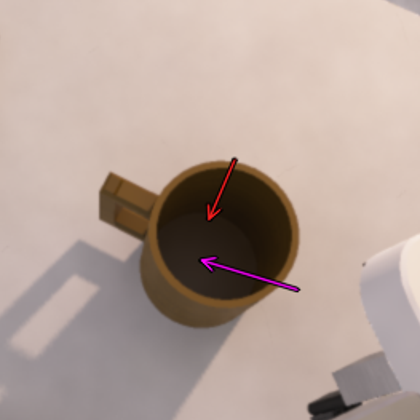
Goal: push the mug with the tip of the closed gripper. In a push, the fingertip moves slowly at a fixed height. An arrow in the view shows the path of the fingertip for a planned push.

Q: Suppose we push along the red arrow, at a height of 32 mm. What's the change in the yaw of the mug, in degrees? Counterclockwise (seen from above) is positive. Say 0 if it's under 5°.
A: 0
